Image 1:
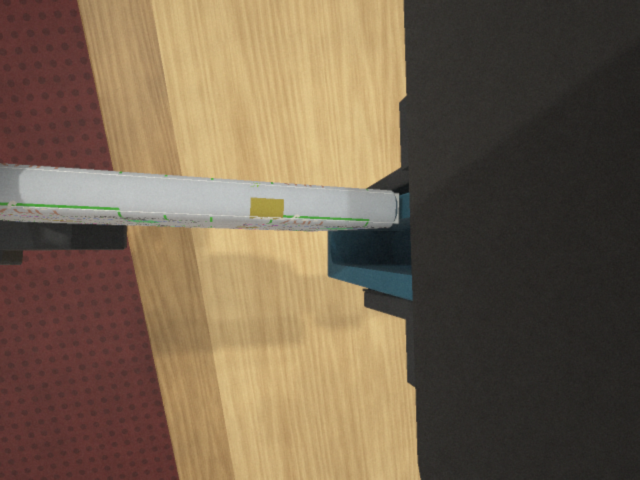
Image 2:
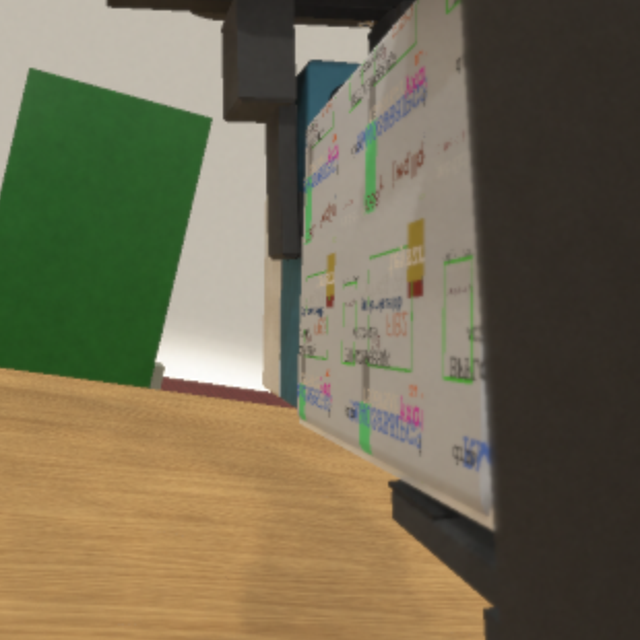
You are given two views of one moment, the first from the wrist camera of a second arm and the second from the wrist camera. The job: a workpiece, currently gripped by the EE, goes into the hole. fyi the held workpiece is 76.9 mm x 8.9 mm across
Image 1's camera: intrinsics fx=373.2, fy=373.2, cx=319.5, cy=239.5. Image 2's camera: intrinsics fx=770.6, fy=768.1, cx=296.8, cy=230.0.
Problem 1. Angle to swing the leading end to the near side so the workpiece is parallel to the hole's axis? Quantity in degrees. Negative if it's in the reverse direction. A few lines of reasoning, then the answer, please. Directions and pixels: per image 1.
If it were straight, the workpiece would be seen about 73° from end-on
It's seen about 70° from end-on
Its rear end leans 73 - 70 = 3° to the near side, so its leading end points to the far side
So: 3
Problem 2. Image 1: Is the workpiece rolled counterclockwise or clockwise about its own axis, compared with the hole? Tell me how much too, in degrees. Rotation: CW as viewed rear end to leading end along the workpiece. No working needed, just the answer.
Clockwise, 2°
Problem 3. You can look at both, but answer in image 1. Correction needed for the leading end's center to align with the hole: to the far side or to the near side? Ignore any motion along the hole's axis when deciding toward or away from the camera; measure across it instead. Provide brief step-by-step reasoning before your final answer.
Image 1: leading end at (343, 216), hole at (364, 246)
Image 2: leading end at (317, 268), hole at (351, 235)
Let g be the gap along the axis, d the offset away from image 1's camera, and s the offset downward in image 1
s ≈ -9.5 mm
In image 1 it looks 6.9 mm out along the axis: 0.94 g + 0.34 d + 0.02 s = 6.9
In image 2 it looks 6.3 mm across the axis (down is positive): 0.95 d + 0.3 s = 6.3
Solving: g = 4.1 mm, d = 9.6 mm
So: Near side
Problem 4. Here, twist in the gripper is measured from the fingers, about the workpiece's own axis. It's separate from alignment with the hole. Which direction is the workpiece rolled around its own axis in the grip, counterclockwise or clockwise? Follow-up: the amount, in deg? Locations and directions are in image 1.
Clockwise, 6°
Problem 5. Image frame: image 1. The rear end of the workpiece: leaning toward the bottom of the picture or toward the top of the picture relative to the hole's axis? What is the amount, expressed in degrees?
Up, 1°
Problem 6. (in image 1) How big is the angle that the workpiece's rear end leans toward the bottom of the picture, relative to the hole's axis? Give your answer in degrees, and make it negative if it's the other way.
-1
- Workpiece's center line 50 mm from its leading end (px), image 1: (181, 209)
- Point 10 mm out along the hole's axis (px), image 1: (333, 247)
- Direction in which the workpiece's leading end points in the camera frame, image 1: [0.96, 0.03, 0.28]
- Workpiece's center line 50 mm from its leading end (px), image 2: (379, 247)
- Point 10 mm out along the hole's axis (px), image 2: (363, 232)
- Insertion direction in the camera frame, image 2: [-0.23, 0.08, 0.97]
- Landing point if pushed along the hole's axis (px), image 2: (313, 268)
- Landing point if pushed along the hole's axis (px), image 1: (355, 216)
